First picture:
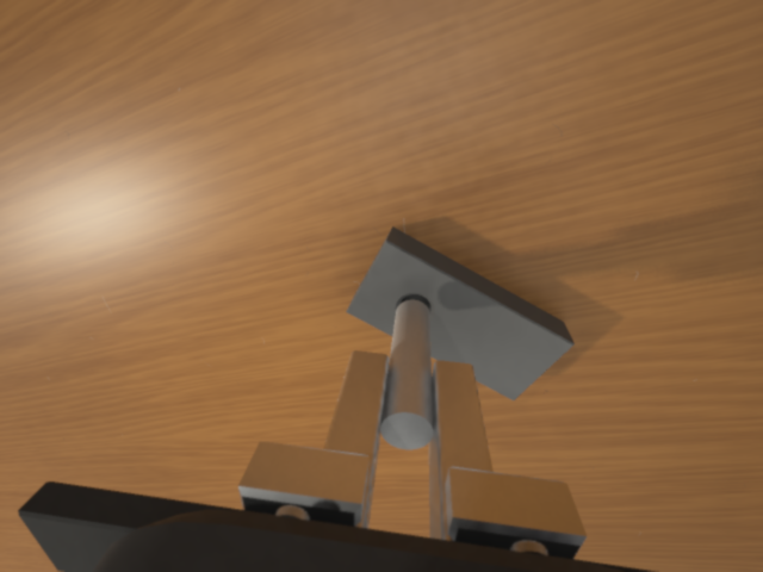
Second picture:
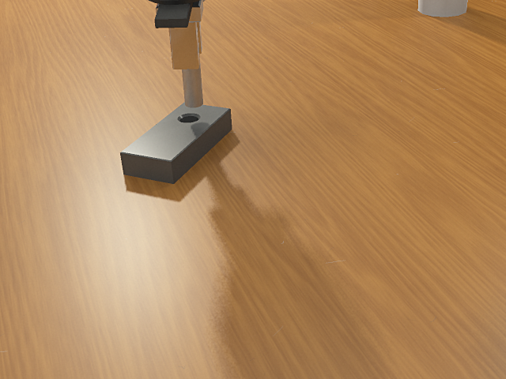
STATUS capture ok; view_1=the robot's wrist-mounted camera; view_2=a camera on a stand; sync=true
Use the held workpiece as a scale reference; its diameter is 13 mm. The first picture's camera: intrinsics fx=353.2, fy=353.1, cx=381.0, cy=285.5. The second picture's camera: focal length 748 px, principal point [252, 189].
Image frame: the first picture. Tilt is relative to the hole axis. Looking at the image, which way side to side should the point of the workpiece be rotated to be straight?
Right
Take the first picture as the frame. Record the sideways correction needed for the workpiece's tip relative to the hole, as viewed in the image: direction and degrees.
Right, 4°
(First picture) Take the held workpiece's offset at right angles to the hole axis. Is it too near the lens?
Yes
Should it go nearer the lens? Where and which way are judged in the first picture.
No
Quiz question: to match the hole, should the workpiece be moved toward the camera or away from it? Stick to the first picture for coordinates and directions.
Away from it
